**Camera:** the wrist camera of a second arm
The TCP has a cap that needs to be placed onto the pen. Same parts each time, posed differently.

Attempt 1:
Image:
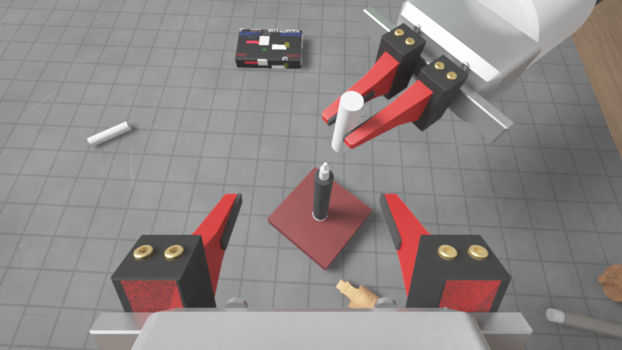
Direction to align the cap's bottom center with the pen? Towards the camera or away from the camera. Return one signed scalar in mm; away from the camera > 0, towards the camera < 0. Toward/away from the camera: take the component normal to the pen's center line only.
1.3
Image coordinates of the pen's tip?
(325, 163)

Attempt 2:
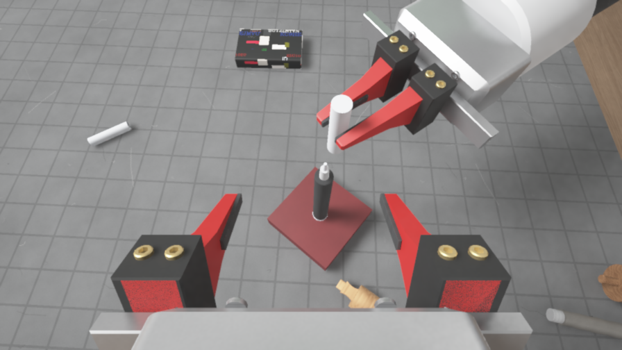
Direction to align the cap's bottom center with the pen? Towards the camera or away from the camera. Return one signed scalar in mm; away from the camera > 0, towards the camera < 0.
-1.8
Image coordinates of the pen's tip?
(325, 163)

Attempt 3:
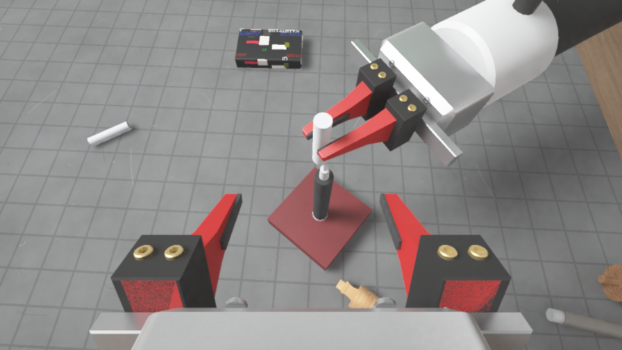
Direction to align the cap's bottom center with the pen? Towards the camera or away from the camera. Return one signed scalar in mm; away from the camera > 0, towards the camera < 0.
-3.9
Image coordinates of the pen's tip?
(325, 163)
